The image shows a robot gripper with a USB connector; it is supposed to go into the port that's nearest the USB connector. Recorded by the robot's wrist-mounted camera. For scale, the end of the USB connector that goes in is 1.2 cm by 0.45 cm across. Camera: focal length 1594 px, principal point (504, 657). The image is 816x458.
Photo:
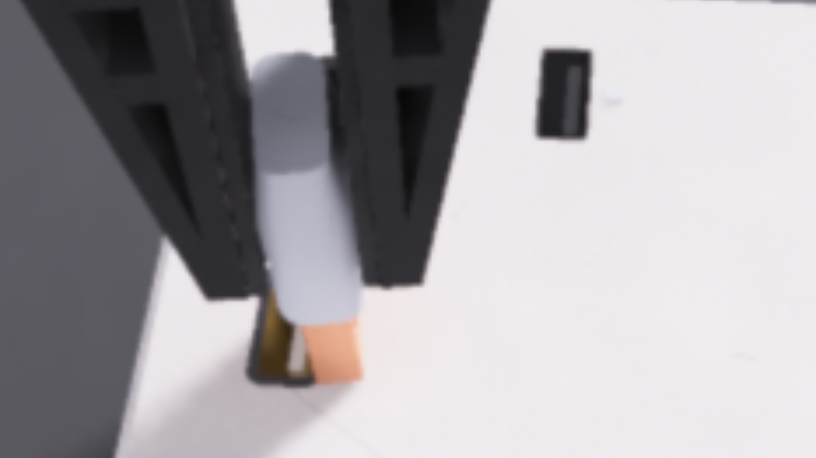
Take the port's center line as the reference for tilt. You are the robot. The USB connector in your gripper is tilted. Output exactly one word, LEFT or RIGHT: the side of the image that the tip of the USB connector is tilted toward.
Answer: RIGHT
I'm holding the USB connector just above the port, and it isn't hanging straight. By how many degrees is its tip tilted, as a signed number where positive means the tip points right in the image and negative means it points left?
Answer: 2°
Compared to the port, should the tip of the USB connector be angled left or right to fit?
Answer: Left.
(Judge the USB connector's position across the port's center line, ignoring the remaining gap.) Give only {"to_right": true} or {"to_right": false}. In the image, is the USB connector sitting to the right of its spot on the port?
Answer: {"to_right": true}
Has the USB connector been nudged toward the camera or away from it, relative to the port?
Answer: Toward it
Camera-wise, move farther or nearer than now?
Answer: Farther
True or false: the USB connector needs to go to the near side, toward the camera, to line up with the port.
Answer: False
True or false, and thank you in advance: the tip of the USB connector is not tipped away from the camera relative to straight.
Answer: False
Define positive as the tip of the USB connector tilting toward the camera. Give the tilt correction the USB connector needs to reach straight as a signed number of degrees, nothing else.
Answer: 5
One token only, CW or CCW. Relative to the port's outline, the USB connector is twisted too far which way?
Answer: CCW
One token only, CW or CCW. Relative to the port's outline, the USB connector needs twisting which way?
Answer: CW
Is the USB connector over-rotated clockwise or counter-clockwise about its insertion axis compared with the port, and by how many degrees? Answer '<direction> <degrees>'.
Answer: counter-clockwise 9
